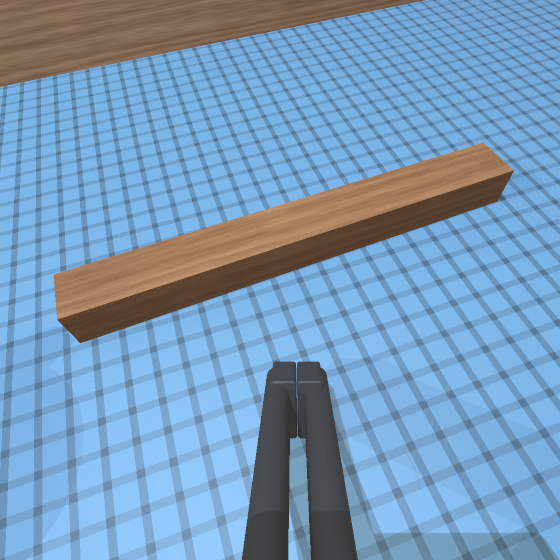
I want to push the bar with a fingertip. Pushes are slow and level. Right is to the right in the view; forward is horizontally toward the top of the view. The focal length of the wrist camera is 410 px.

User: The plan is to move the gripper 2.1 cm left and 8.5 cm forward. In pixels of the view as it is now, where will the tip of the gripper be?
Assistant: [248, 216]

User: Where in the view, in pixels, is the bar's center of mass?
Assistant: [299, 234]

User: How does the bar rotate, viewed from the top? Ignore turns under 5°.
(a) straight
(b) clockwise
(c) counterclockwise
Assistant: b

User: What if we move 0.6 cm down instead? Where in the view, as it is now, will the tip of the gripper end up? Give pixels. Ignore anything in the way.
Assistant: [296, 393]

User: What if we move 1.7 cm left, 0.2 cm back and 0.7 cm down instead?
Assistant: [252, 400]
